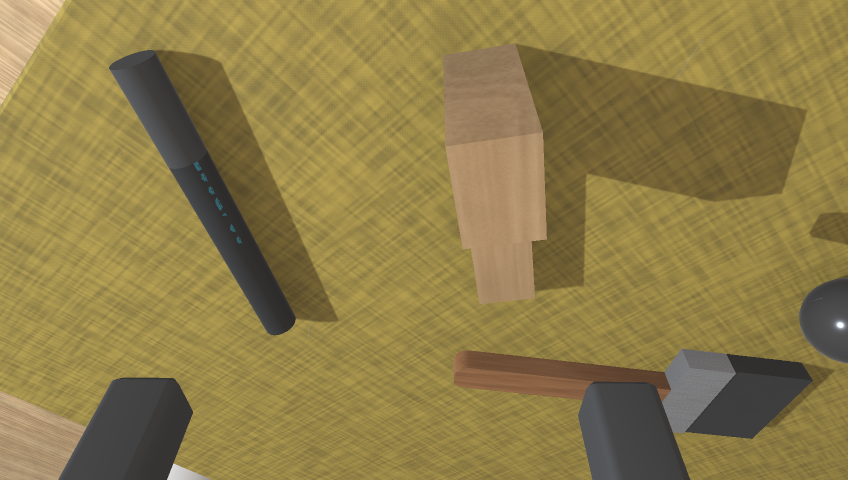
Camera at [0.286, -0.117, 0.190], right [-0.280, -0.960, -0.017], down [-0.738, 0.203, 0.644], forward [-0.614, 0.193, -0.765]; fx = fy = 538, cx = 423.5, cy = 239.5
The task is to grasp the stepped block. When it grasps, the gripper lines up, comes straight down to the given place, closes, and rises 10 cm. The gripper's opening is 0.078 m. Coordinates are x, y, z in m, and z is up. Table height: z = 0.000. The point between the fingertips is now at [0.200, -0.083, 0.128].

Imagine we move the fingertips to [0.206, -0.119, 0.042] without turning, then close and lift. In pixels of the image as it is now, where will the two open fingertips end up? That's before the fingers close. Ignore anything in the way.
[380, 116] and [640, 115]

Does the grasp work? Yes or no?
Yes

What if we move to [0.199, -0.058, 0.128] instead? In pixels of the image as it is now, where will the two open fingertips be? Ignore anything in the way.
[84, 410] and [457, 414]

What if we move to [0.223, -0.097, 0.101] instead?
[231, 205] and [611, 206]
